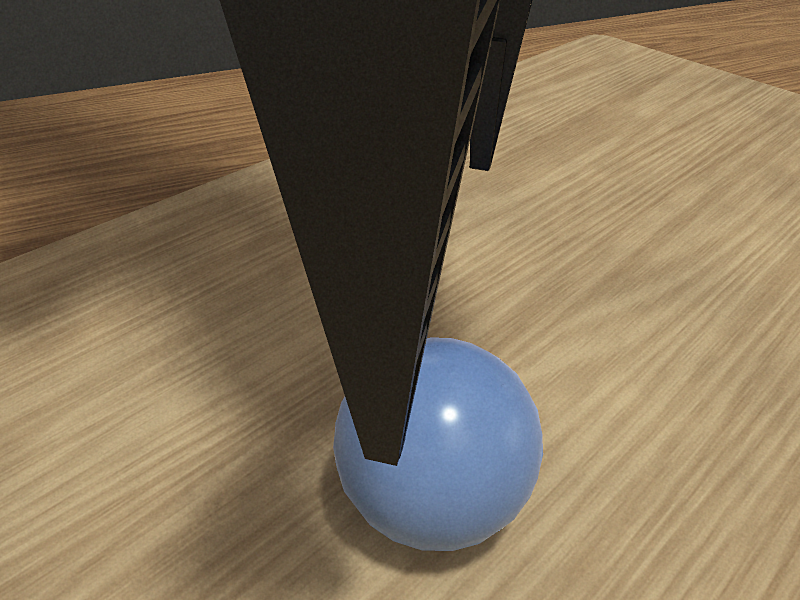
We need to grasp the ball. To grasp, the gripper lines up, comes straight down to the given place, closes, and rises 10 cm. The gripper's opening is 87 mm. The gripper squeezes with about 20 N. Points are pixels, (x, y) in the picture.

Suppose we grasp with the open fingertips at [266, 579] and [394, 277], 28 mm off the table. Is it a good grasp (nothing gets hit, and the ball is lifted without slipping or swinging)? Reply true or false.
false
